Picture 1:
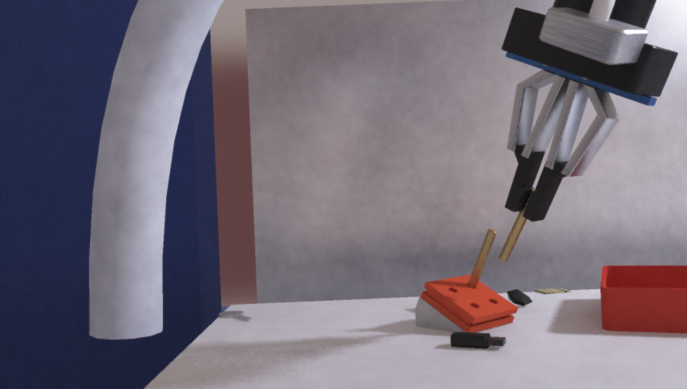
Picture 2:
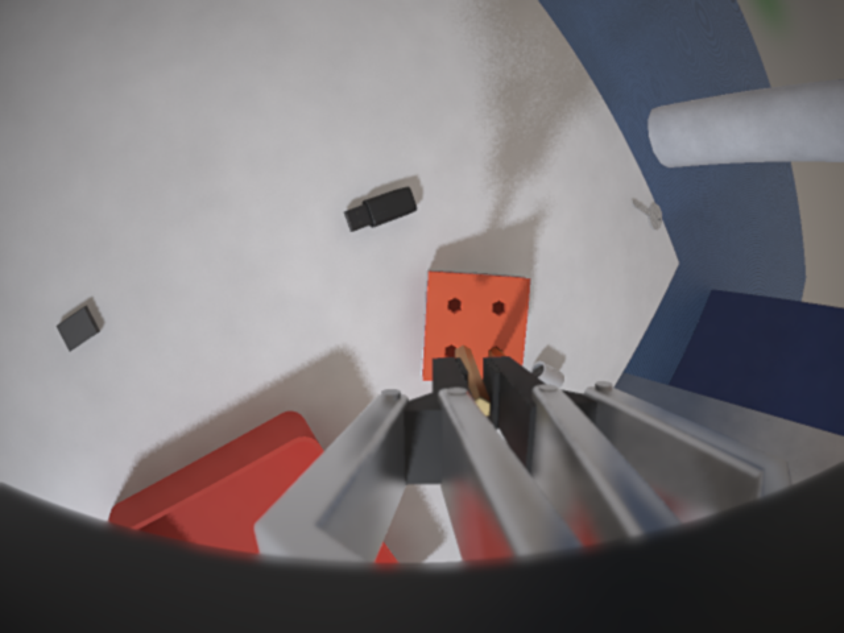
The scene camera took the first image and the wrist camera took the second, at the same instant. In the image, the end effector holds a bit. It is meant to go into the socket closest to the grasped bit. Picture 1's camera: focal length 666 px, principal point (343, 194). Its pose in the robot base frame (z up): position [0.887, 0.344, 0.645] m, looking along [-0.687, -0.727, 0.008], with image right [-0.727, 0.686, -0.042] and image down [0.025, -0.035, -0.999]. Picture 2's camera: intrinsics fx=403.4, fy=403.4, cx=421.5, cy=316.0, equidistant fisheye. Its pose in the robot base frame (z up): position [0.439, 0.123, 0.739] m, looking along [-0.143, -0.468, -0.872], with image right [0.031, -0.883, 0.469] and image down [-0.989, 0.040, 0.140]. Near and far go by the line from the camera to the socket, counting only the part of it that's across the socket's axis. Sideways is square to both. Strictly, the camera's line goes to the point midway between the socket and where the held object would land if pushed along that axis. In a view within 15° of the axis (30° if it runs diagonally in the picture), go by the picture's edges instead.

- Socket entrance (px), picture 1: (493, 300)
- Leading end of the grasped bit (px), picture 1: (502, 260)
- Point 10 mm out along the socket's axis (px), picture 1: (496, 291)
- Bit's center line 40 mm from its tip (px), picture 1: (521, 219)
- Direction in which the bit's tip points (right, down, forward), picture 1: [-0.32, 0.89, 0.33]
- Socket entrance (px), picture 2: (451, 352)
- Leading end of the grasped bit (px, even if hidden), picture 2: (463, 352)
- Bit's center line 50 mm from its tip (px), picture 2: (473, 389)
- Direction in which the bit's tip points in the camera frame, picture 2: [0.02, -0.17, 0.99]
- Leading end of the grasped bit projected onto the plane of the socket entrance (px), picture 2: (454, 336)
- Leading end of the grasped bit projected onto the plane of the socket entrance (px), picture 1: (486, 301)
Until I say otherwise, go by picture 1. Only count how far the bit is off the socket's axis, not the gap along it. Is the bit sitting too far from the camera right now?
No
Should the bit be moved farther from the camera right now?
Yes
